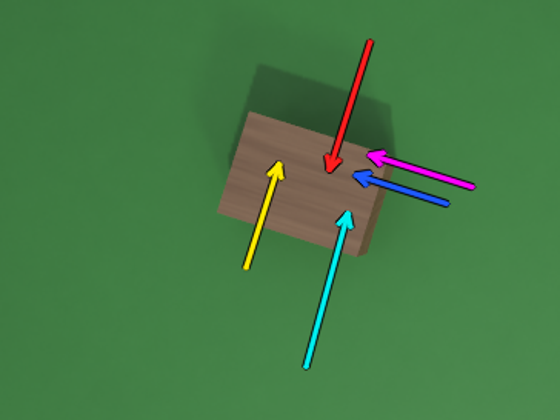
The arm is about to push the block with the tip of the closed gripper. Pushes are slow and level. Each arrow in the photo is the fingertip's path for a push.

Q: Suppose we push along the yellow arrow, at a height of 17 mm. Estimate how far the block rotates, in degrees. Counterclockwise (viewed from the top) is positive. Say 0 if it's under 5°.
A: -35
